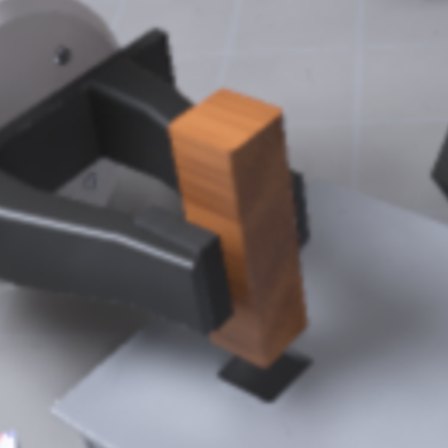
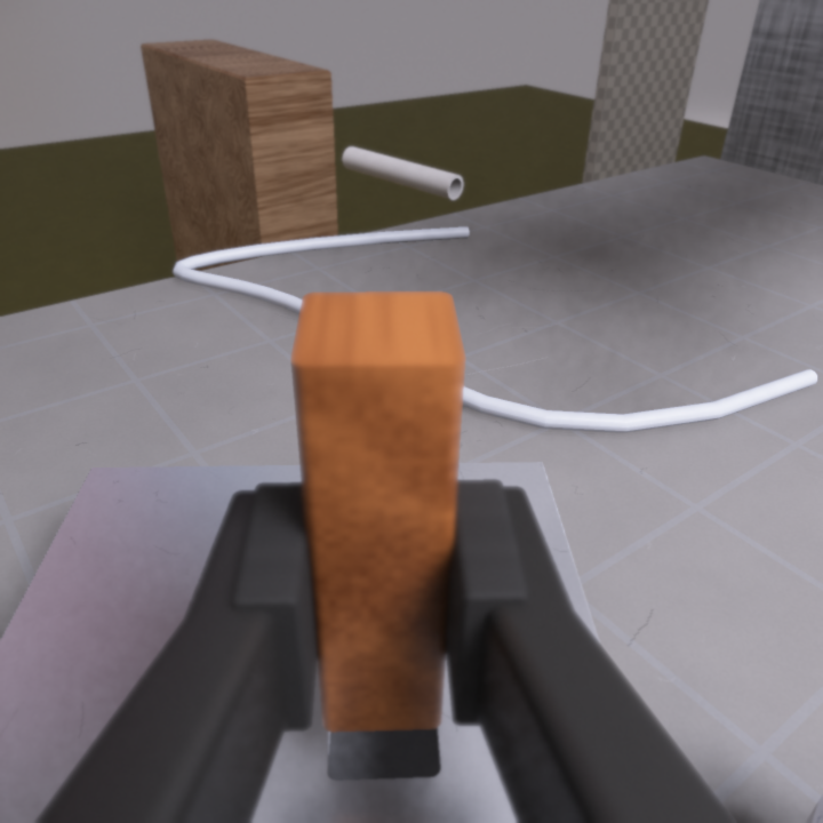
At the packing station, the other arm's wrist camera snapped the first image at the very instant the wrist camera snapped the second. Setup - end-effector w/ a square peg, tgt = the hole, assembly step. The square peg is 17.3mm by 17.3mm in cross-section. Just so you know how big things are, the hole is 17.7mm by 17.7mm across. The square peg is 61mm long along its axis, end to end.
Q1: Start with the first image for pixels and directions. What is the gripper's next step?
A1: It's lined up and straight, so slide it straight in.
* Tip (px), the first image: (259, 332)
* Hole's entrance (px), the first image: (264, 368)
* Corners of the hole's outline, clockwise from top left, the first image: (213, 376), (259, 332), (315, 359), (271, 405)
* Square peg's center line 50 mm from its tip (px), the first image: (232, 160)
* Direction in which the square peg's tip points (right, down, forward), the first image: [0.05, 0.82, 0.57]
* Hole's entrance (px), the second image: (383, 726)
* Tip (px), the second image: (382, 678)
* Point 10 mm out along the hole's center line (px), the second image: (383, 687)
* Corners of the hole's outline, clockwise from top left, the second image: (331, 680), (434, 678), (442, 777), (326, 780)
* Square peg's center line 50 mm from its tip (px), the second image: (379, 407)
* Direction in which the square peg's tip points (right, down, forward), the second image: [-0.02, 0.83, 0.55]
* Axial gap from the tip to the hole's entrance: 12.2 mm
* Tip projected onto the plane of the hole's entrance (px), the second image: (382, 725)
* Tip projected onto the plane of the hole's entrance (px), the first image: (265, 367)

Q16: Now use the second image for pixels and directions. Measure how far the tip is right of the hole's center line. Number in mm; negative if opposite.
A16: -0.2
